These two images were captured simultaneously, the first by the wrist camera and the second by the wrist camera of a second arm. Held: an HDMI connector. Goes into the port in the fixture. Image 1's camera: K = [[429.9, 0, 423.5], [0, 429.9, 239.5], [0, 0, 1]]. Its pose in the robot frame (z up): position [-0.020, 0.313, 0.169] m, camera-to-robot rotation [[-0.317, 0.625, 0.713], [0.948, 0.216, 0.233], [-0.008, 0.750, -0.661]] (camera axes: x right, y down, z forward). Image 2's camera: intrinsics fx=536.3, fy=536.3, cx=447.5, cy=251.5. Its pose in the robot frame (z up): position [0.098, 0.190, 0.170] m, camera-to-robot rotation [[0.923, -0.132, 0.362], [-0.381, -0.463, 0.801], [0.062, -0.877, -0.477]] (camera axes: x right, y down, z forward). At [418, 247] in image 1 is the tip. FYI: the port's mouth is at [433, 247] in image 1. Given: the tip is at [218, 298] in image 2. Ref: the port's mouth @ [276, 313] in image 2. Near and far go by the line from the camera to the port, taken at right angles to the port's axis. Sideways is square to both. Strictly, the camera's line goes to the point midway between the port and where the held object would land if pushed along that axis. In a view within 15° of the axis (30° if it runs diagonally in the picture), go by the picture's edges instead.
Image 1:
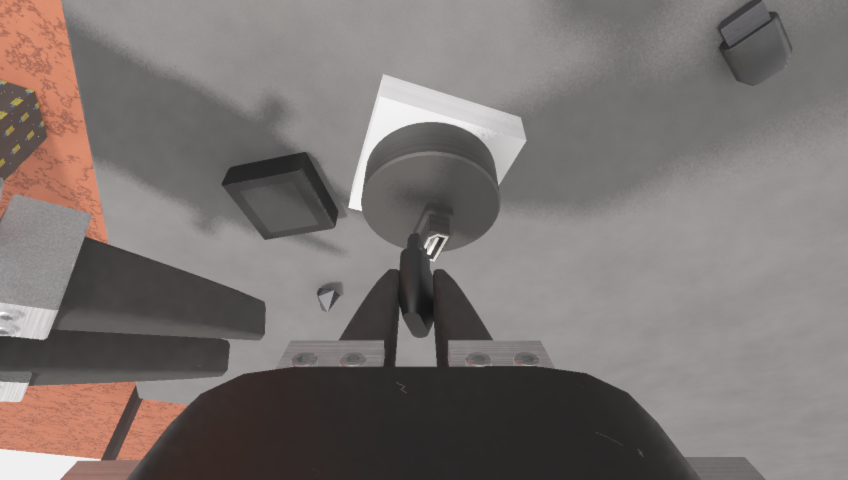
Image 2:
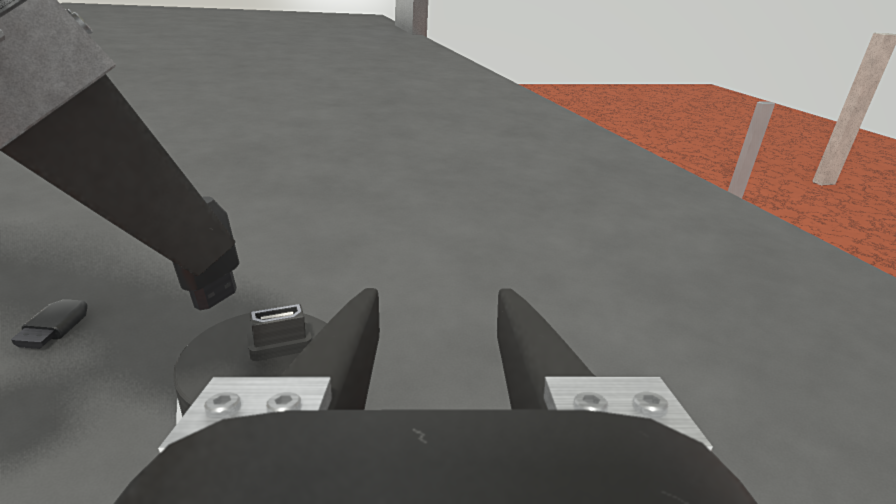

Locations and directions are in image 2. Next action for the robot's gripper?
Tilt the HDMI connector's rear end 5 degrees to the right, pivoting on its tip. Twist it 36 degrees clockwise, as seen from its rear end. Move the HDMI connector 17.8 mm to the right and 12.1 mm away from the viewer. Then slide it straight in.
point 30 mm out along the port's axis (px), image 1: [433, 309]
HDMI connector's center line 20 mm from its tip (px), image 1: [416, 291]
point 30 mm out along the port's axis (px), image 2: [268, 240]
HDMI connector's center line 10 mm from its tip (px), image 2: [210, 272]
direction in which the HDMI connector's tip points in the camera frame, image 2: [0.00, 0.85, 0.53]
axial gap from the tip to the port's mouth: 17.6 mm
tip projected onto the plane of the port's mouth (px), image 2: [225, 343]
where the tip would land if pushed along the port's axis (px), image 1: [418, 211]
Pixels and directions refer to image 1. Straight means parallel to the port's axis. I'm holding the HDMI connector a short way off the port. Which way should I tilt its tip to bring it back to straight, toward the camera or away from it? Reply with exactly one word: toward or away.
toward
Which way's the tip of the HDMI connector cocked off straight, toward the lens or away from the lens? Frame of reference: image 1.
Away
